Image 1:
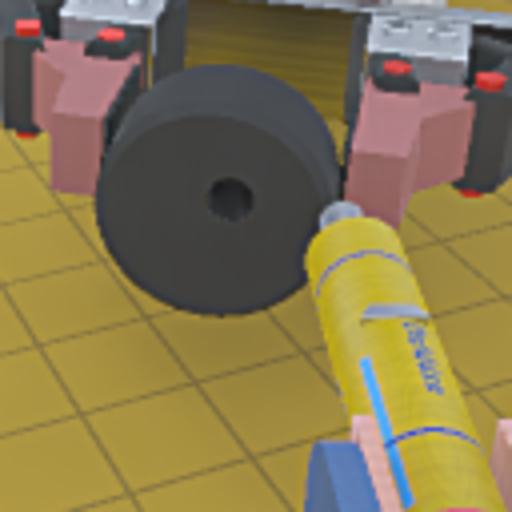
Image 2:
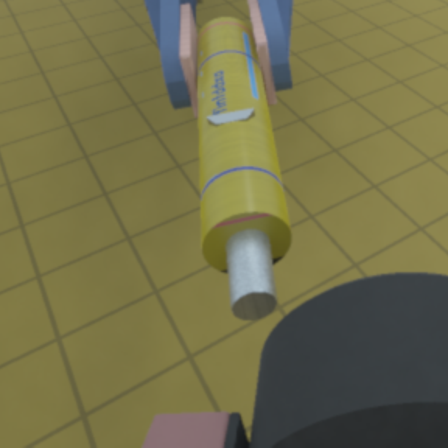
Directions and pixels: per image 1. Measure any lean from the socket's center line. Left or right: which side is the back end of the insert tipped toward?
Right

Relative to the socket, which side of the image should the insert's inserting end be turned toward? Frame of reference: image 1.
Right

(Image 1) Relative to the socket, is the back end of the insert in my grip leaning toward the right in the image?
Yes

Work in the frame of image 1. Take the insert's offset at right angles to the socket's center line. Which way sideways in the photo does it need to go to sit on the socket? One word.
left

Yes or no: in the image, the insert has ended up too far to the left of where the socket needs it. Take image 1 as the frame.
No

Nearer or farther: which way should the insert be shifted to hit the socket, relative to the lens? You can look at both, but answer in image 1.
Farther

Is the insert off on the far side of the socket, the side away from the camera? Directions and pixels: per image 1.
No

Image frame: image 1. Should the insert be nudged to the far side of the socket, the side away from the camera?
Yes
